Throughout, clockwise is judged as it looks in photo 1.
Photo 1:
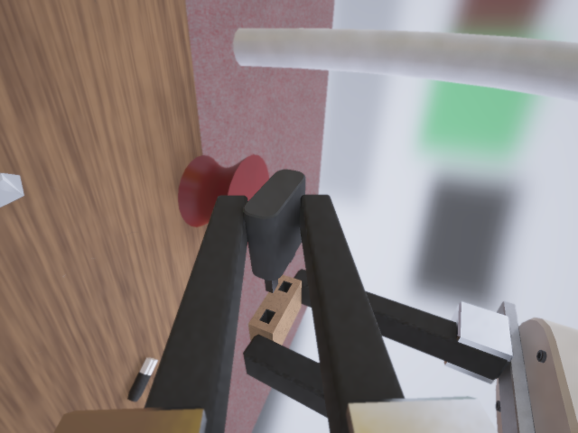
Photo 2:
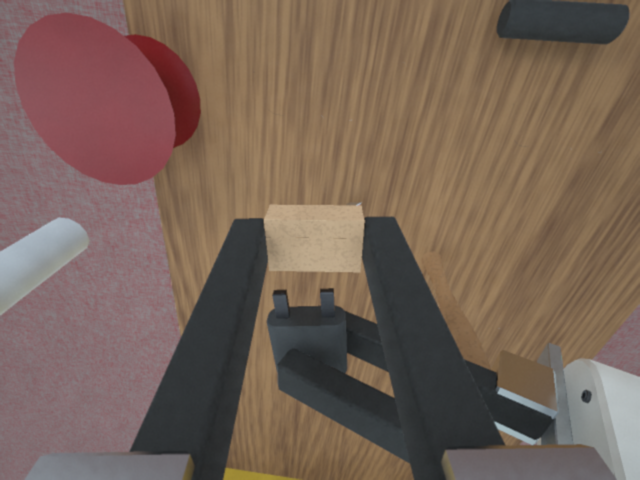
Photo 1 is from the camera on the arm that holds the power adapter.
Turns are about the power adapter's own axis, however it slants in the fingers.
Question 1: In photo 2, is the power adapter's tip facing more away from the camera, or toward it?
Toward
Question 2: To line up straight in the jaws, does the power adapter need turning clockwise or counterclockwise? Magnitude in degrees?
Counterclockwise, 26 degrees
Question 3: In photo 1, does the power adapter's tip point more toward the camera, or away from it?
Away
